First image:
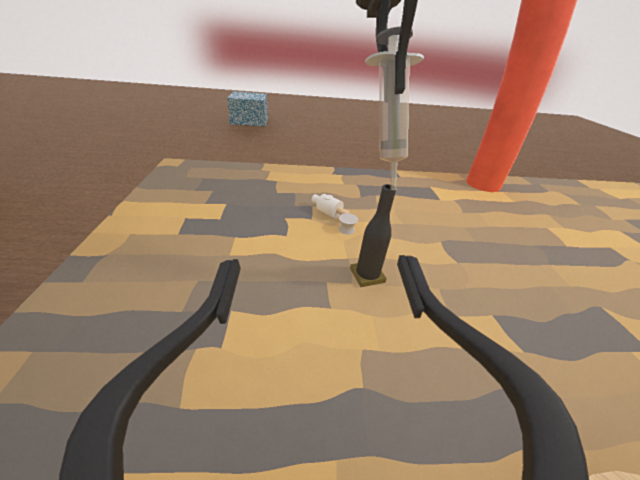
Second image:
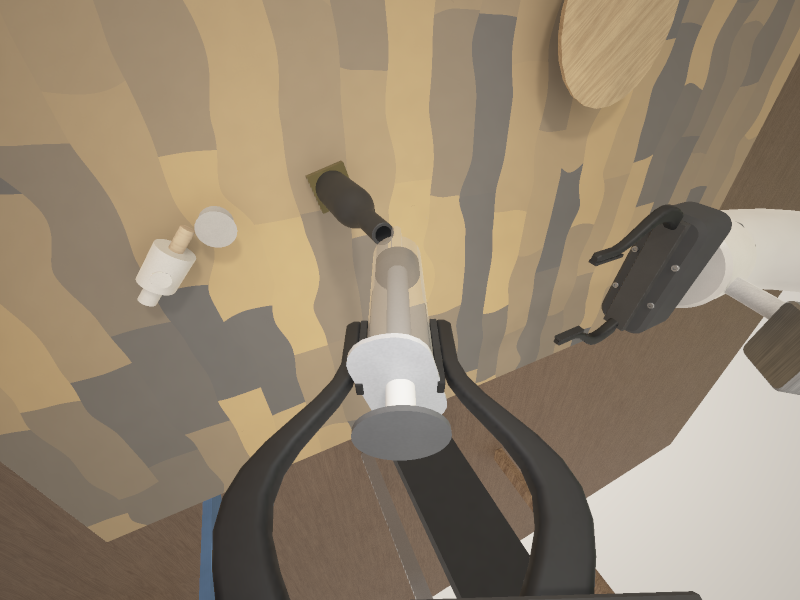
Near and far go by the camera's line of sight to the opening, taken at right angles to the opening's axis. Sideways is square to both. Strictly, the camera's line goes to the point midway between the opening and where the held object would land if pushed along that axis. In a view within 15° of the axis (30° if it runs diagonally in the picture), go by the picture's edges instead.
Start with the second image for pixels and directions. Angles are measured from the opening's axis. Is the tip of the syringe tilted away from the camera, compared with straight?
Yes
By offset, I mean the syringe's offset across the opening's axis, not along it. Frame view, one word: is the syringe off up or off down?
up
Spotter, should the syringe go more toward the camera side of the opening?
Yes
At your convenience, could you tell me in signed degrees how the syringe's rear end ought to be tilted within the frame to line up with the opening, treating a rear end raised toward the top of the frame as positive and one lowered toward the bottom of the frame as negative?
+22°
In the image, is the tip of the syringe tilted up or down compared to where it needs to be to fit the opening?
up
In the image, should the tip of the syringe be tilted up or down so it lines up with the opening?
down
